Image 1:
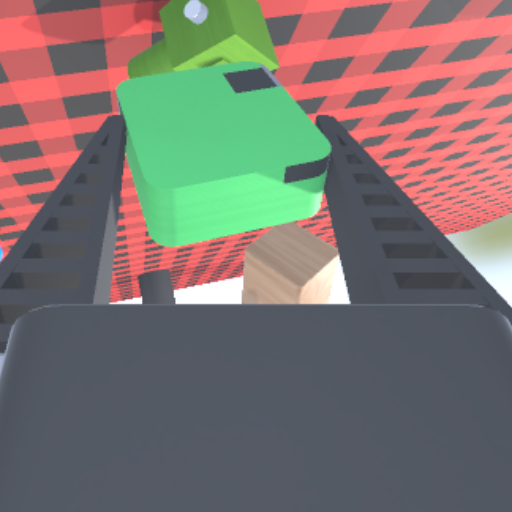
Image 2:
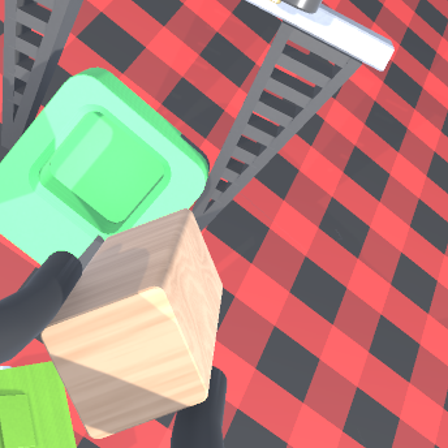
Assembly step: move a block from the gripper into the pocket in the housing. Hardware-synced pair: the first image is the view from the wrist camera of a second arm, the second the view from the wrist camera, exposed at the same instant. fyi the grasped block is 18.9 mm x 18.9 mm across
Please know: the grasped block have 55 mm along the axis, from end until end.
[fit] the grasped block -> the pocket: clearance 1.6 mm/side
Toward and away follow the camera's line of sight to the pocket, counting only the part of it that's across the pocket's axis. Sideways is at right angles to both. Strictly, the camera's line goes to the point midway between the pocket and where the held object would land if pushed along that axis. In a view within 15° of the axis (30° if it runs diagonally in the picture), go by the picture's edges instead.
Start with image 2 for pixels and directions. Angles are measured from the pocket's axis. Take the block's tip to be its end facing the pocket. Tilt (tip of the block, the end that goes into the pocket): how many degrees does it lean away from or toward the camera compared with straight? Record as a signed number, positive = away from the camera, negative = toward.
3°
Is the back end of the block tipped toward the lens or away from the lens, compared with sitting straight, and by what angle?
Toward the lens, 3°
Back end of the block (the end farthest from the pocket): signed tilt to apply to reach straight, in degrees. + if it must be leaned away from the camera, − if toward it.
3°
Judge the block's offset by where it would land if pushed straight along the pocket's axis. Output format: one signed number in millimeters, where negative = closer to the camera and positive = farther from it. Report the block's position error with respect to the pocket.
1.1
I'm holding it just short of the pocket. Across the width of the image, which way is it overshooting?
To the right.
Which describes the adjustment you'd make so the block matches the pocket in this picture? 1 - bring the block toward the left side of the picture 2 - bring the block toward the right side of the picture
1
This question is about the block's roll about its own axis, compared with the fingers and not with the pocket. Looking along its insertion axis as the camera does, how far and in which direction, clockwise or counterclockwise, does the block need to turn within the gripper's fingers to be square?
It needs to turn 28° counterclockwise in the fingers.
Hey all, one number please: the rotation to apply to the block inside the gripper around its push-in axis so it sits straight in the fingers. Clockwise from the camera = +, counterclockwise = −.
-28°
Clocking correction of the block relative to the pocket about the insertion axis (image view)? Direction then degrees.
CCW 28 deg
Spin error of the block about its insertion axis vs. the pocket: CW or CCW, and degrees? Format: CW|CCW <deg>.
CW 28
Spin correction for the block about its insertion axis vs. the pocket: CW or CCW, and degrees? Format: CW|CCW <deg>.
CCW 28
